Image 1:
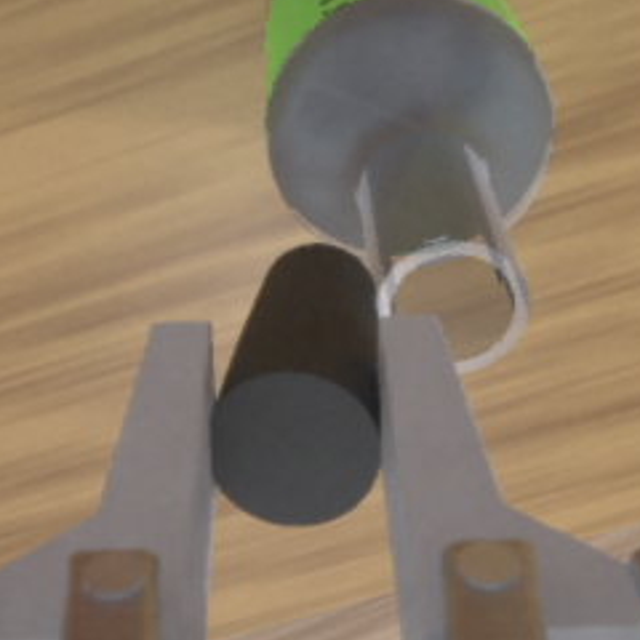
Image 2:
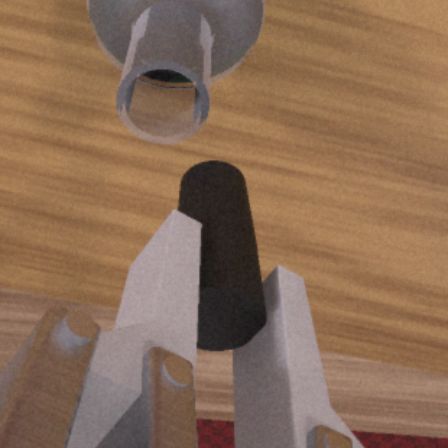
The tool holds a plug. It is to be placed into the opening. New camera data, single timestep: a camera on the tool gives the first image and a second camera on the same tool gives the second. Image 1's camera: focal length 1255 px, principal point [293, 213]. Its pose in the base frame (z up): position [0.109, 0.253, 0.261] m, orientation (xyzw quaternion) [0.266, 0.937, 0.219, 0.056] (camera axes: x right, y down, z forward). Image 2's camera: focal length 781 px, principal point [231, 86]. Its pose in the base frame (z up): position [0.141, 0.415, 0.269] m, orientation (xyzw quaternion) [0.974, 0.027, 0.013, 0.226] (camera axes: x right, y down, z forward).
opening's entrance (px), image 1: [452, 309]
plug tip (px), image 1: [319, 296]
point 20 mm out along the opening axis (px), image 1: [474, 396]
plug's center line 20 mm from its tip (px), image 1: [305, 373]
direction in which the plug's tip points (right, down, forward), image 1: [0.09, -0.35, 0.93]
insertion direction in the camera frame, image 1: [-0.01, -0.44, 0.90]
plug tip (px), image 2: [213, 186]
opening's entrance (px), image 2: [163, 103]
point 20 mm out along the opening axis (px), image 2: [156, 151]
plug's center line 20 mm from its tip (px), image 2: [215, 254]
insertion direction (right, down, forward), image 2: [-0.01, -0.44, 0.90]
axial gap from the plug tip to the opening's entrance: 8 mm
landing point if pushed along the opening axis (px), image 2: [213, 165]
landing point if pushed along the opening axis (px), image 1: [317, 264]
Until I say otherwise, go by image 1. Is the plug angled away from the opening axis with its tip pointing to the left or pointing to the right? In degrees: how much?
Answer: 5 degrees right
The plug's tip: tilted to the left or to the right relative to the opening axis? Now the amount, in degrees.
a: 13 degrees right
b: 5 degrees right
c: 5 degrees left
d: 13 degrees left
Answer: b
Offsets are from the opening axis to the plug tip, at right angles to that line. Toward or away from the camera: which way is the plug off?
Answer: Toward the camera
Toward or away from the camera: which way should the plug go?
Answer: Away from the camera
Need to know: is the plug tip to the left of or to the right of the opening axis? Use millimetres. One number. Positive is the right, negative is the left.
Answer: -16
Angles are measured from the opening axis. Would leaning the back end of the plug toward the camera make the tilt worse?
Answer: Yes
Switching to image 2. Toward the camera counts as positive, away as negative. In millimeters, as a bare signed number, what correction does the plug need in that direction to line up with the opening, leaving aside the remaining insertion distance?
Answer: 15
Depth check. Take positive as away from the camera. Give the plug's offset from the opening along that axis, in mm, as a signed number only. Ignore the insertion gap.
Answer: +15
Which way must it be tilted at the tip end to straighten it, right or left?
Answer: right
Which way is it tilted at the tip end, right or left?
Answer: left
